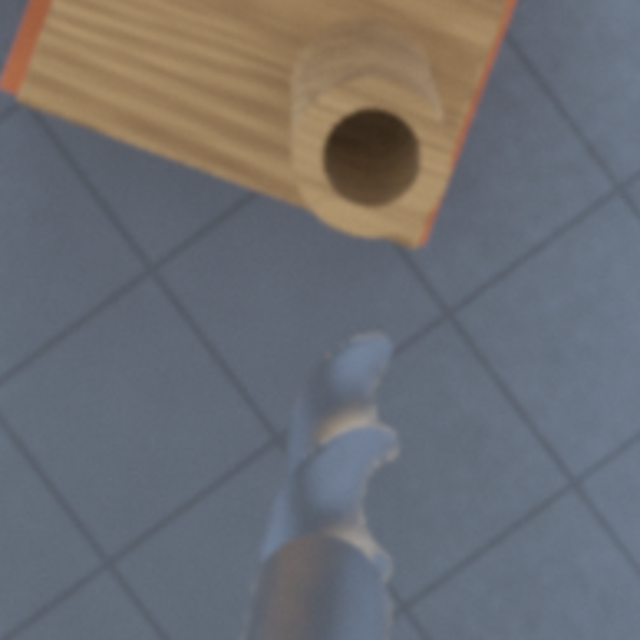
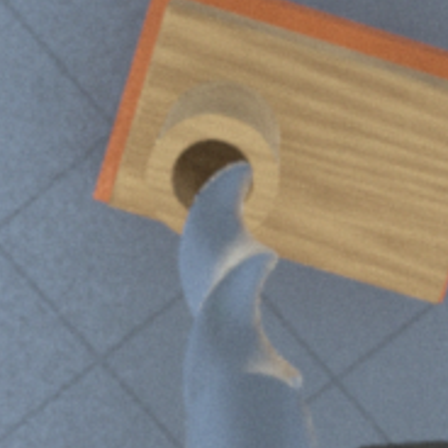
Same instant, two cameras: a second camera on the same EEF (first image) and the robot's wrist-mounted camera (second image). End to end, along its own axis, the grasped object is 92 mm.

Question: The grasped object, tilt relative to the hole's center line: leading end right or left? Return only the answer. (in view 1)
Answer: right
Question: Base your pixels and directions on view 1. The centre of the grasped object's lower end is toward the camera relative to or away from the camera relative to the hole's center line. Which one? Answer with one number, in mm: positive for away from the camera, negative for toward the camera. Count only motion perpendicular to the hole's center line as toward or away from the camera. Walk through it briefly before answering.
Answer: View 1: leading end at (353, 374), hole at (371, 157)
View 2: leading end at (221, 195), hole at (212, 179)
Let g be the gap along the axis, d the offset away from view 1's camera, and s the offset to the right in view 1
s ≈ -4.5 mm
In view 1 it looks 20.1 mm out along the axis: 0.32 g + 0.95 d + 0.03 s = 20.1
In view 2 it looks 1.6 mm out along the axis: 0.25 g - 0.9 d + 0.36 s = 1.6
Solving: g = 40.5 mm, d = 7.7 mm
Answer: 7.7
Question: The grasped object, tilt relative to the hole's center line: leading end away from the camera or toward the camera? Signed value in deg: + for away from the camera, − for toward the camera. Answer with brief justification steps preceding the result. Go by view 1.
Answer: If it were straight, the grasped object would be seen about 24° from end-on
It's seen about 18° from end-on
Its rear end leans 24 - 18 = 6° toward the camera, so its leading end points away from the camera
Answer: 6
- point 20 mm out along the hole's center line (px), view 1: (379, 217)
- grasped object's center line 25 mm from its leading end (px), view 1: (339, 468)
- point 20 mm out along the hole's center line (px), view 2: (204, 216)
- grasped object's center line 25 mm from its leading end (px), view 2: (231, 287)
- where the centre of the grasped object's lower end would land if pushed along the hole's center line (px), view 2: (234, 123)
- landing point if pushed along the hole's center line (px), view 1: (341, 224)
